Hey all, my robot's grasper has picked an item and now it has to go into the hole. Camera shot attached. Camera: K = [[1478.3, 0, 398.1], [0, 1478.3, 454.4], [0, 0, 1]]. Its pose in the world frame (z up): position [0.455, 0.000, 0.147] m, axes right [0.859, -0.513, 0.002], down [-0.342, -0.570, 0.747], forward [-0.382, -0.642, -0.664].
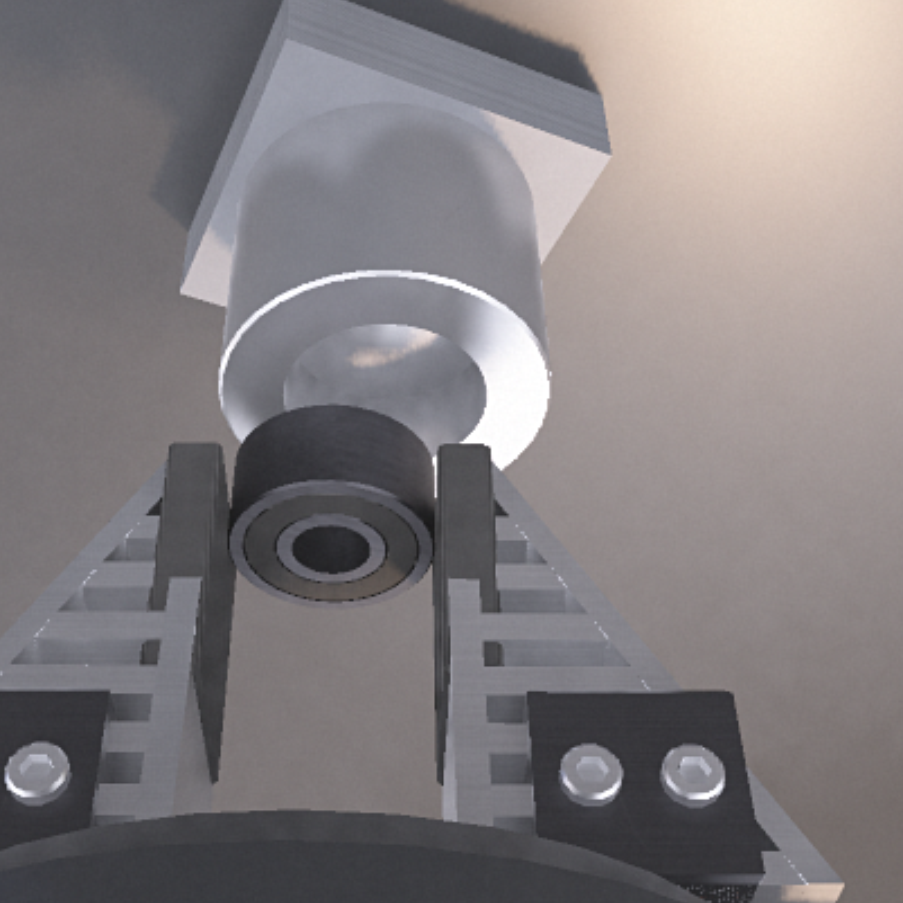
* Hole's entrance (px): [385, 398]
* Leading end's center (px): [334, 473]
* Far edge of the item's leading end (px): [334, 534]
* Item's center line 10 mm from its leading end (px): [331, 548]
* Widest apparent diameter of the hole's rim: 204 px
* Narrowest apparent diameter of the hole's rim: 141 px
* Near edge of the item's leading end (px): [334, 404]
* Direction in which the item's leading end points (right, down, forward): [0.01, -0.75, 0.66]
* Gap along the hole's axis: 5.6 mm
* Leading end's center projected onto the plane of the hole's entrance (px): [336, 434]
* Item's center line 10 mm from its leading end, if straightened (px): [332, 548]
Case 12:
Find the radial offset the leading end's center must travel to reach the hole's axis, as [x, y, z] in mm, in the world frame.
[7.4, 2.0, 0.0]
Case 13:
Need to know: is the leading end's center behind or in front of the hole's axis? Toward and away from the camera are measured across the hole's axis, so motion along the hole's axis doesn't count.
Behind
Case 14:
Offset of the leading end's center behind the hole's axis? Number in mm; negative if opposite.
5.6
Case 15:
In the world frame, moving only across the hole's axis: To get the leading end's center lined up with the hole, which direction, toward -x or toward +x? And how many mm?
+x, 7.4 mm
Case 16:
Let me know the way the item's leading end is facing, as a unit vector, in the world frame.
[0.01, 0.00, -1.00]
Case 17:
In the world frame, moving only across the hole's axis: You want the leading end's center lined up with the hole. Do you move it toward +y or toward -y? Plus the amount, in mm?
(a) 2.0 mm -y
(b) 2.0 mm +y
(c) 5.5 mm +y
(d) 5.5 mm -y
b
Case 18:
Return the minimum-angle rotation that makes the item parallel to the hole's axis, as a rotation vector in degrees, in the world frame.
[0, 1, 0]
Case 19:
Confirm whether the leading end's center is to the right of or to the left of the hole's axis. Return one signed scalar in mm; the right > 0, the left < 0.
-5.2
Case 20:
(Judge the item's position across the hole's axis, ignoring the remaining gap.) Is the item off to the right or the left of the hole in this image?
The left
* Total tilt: 1 degree
